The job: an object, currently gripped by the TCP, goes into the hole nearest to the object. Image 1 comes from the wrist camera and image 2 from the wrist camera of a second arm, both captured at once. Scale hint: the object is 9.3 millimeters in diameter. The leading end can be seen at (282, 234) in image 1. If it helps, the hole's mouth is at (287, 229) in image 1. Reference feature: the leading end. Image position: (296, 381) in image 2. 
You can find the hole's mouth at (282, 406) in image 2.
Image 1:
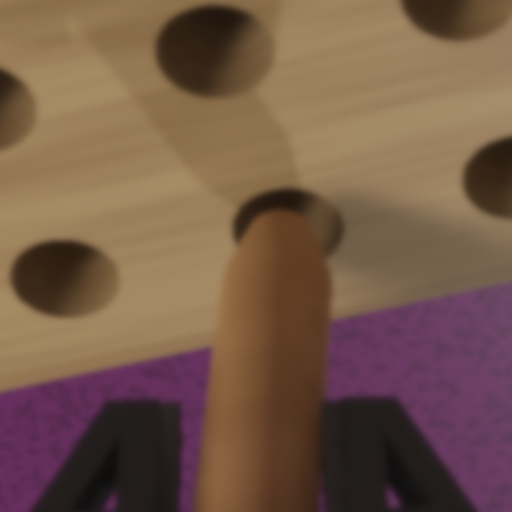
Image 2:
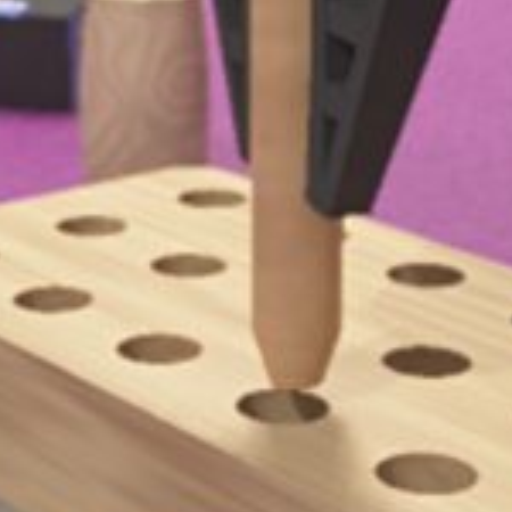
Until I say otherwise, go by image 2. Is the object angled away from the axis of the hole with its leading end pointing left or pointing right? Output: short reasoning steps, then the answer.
Leading end at (296, 381)
30 mm back along its center line: (298, 92)
If it were straight, that would be at (307, 96)
The difference has a component of 9.3 px left
At about 10.24 px/mm, that's 9.3 / 10.24 = 0.9 mm
Its rear end leans asin(0.9 / 30) = 2° that way, so its leading end points right
Answer: Right

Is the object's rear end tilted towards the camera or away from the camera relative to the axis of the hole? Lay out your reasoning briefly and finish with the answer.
If it were straight, the object would be seen about 68° from end-on
It's seen about 72° from end-on
Its rear end leans 72 - 68 = 4° away from the camera, so its leading end points towards the camera
Answer: Away

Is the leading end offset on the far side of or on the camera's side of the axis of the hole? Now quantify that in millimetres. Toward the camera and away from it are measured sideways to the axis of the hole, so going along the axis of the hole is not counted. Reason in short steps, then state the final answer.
Image 2: leading end at (296, 381), hole at (282, 406)
Image 1: leading end at (282, 234), hole at (287, 229)
Let g be the gap along the axis, d the offset away from image 2's camera, and s the offset to the right in image 2
s ≈ 1.4 mm
In image 2 it looks 2.7 mm out along the axis: 0.92 g + 0.39 d = 2.7
In image 1 it looks -0.5 mm across the axis (right is positive): -0.9 d + 0.43 s = -0.5
Solving: g = 2.4 mm, d = 1.2 mm
Answer: 1.2 mm to the far side

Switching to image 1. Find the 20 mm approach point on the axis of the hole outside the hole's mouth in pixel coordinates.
(288, 412)

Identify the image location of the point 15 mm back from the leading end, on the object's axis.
(269, 370)

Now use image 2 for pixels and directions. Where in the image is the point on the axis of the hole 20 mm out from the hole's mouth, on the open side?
(289, 221)

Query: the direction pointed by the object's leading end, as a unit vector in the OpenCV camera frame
[0.04, 0.93, 0.36]

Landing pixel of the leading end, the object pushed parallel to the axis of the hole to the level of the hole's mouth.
(295, 402)

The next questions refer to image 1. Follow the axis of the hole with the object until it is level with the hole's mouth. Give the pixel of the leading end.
(282, 215)
